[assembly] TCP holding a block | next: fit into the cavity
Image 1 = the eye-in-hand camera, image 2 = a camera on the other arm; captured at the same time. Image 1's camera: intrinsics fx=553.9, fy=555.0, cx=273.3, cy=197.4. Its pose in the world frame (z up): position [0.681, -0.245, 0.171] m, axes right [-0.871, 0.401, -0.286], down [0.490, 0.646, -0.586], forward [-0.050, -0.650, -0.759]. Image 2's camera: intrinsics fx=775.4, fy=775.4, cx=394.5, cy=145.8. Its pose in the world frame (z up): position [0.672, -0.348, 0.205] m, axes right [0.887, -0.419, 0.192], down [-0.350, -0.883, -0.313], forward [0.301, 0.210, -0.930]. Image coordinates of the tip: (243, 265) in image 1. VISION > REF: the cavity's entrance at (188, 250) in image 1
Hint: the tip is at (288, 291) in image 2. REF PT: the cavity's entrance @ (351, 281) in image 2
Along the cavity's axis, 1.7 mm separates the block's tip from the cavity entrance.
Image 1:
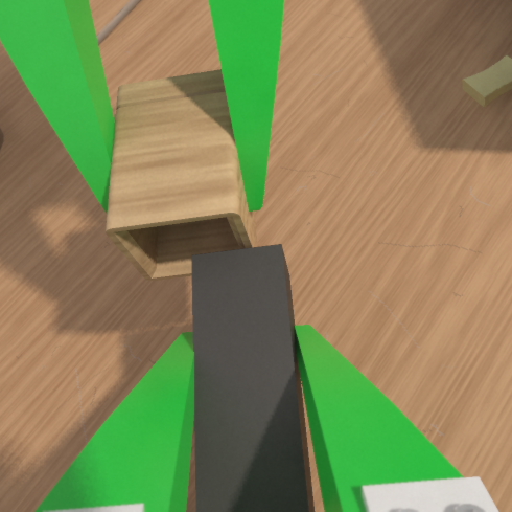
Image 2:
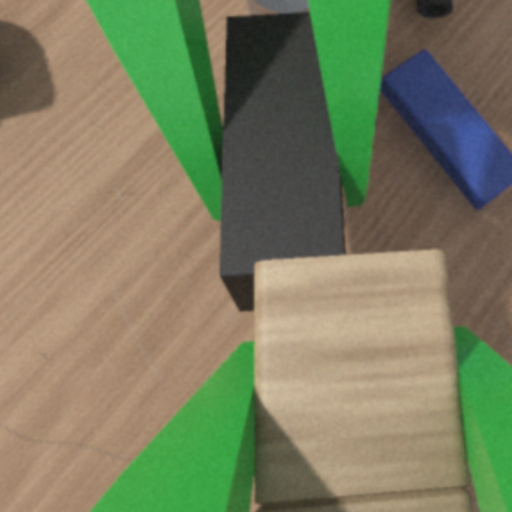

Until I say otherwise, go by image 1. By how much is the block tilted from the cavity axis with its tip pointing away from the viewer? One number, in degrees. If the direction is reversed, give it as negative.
-3

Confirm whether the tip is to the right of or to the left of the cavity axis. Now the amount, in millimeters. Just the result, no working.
14.2 mm right

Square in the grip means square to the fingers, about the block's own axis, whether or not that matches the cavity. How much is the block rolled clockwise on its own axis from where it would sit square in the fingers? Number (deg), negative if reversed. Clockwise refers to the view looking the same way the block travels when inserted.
-8

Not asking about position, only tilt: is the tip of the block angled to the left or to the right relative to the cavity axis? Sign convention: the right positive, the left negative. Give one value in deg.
-1

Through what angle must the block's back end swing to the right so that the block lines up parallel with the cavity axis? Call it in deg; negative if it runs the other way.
-1

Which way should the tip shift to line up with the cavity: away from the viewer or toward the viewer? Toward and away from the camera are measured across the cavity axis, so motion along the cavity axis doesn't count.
Toward

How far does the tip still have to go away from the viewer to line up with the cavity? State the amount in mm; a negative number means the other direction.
-7.0

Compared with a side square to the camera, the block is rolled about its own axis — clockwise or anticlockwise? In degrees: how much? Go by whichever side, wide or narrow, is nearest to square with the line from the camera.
8° anticlockwise
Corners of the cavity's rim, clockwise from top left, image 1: (124, 235), (225, 221), (243, 263), (156, 274)
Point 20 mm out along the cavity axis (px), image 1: (188, 327)
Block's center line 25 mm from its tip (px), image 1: (249, 361)
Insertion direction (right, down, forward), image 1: [-0.08, -0.85, 0.51]
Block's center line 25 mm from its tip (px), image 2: (286, 176)
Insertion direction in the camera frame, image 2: [0.08, 0.90, -0.43]
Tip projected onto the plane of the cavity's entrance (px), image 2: (288, 299)
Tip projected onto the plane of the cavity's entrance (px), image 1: (243, 259)
